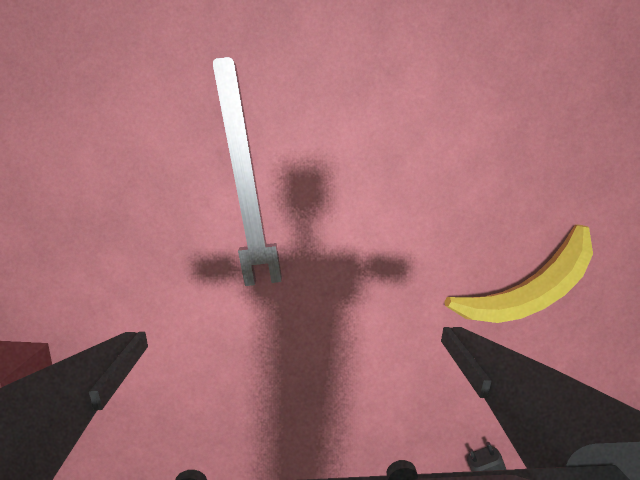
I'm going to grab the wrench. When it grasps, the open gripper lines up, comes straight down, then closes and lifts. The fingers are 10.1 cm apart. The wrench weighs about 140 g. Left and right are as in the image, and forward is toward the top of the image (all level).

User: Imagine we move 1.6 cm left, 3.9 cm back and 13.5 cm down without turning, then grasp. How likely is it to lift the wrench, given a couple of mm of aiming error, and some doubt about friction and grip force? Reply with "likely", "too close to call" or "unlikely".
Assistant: likely
